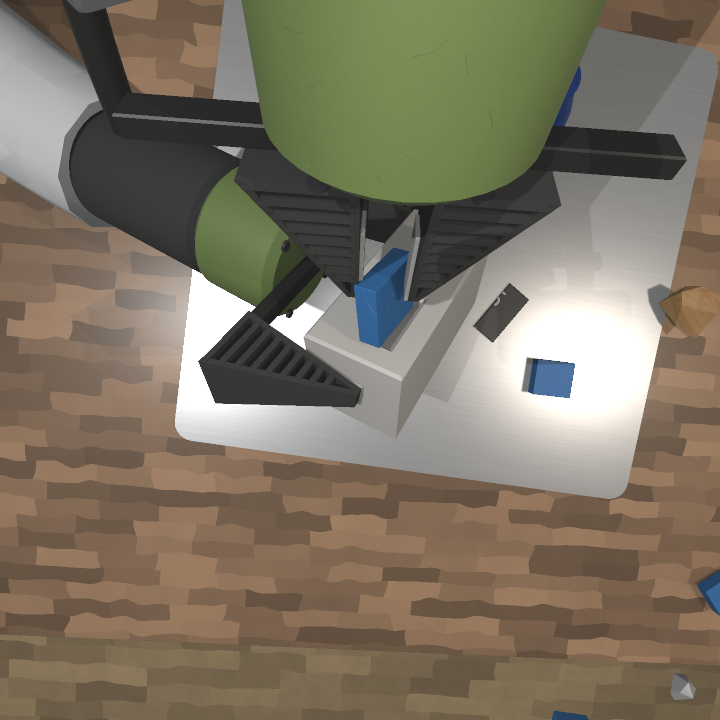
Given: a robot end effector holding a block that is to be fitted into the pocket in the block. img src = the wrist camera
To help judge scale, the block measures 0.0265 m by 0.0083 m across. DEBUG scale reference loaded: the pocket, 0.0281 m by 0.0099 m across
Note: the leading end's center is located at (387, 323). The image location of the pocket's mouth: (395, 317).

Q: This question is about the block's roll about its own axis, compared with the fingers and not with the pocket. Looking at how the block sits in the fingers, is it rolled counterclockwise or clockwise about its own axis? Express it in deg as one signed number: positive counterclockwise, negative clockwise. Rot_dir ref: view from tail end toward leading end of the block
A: -29
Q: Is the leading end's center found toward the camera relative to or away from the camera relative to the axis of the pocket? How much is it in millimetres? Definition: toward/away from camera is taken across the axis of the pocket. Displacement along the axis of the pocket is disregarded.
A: 5.3 mm toward
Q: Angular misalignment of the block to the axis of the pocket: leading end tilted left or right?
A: right
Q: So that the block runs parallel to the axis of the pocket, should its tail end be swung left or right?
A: right
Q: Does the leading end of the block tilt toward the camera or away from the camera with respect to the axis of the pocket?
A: toward
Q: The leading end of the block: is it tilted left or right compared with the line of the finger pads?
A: right
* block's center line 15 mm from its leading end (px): (386, 291)
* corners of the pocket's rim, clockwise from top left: (400, 290), (421, 299), (389, 346), (366, 336)
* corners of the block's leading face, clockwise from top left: (394, 301), (412, 307), (379, 348), (359, 341)
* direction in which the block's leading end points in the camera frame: [0.06, 0.70, 0.71]
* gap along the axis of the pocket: 1.7 mm
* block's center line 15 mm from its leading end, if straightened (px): (388, 295)
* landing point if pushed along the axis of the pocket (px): (387, 326)
